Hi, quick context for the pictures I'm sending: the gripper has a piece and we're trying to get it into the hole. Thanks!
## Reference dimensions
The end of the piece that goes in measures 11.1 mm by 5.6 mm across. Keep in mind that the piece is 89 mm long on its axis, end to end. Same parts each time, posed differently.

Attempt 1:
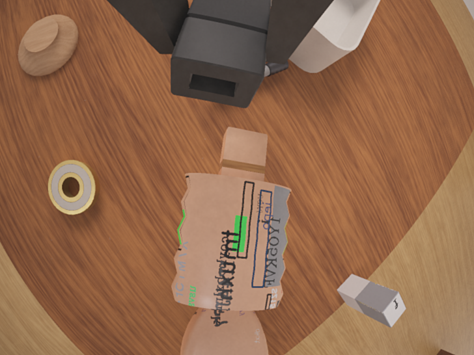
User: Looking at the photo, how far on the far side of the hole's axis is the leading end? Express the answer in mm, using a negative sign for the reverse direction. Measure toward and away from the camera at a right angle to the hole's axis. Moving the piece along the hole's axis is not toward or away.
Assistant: 7.6
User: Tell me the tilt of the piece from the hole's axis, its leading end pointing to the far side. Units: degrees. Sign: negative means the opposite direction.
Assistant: -1
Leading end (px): (245, 134)
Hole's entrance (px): (213, 85)

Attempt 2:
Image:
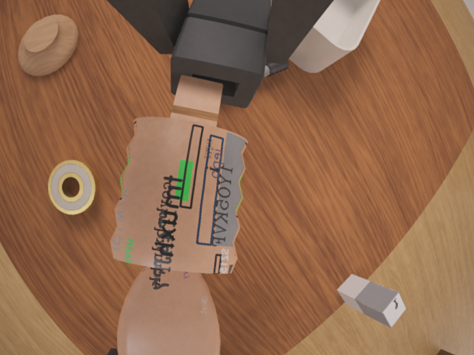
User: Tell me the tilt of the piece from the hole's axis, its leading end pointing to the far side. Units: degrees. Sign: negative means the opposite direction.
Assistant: 0
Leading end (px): (200, 84)
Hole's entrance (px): (213, 85)

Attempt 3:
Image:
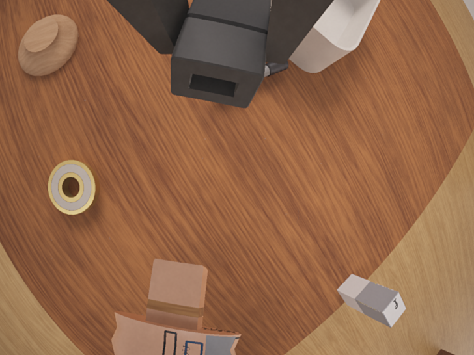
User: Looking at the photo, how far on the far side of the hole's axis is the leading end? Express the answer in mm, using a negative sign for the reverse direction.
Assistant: 1.3
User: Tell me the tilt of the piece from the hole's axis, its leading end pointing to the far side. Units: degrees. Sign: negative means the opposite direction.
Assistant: 11
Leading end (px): (181, 263)
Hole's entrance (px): (213, 85)

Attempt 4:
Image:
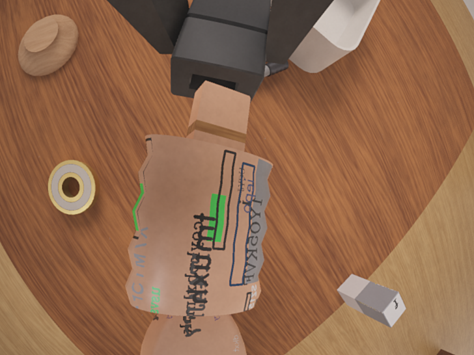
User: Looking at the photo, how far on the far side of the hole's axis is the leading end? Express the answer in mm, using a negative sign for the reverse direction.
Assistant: -8.5
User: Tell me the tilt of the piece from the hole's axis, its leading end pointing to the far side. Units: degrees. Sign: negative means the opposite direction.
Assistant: -5
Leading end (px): (223, 93)
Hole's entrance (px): (213, 85)

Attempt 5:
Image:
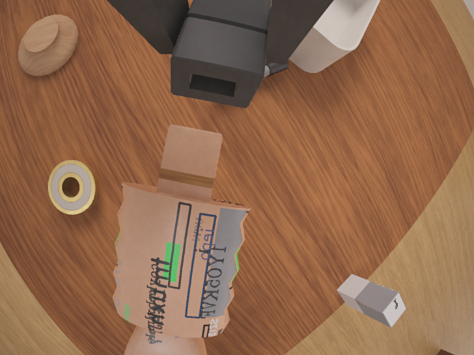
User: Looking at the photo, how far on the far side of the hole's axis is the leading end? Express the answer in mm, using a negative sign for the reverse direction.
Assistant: -7.0
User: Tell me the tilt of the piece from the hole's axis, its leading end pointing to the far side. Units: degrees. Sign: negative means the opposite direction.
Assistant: -17
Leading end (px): (197, 130)
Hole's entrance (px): (213, 85)

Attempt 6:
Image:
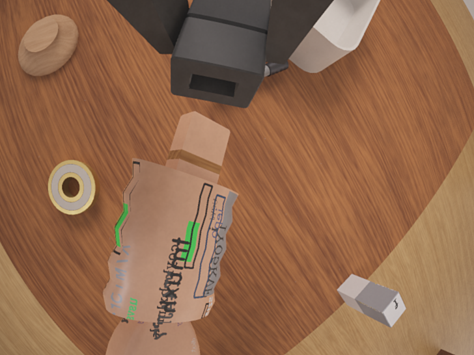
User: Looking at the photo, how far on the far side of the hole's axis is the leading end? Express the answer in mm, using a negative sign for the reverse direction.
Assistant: -1.9
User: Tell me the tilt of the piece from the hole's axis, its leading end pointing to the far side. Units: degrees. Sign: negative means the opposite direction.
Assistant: -6
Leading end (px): (206, 122)
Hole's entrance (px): (213, 85)

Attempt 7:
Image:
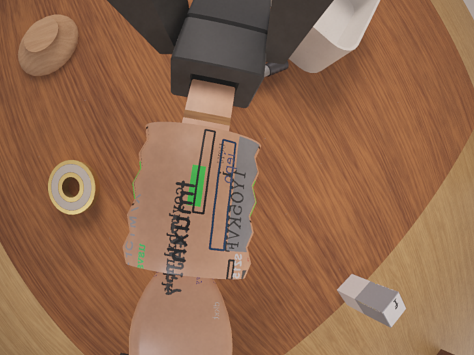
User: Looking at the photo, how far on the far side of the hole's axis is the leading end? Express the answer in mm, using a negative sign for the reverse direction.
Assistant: 0.0
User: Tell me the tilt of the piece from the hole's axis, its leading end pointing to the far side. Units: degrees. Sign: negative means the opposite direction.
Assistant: 0
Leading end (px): (212, 88)
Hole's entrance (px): (213, 85)

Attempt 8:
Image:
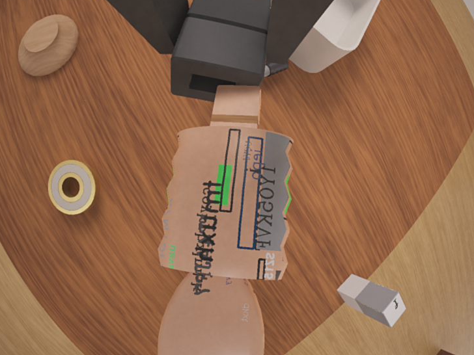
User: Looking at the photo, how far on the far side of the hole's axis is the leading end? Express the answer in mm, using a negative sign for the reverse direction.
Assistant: 0.3
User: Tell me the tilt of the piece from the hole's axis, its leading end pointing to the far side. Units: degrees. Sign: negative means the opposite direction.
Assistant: 2
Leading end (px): (240, 91)
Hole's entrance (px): (213, 85)
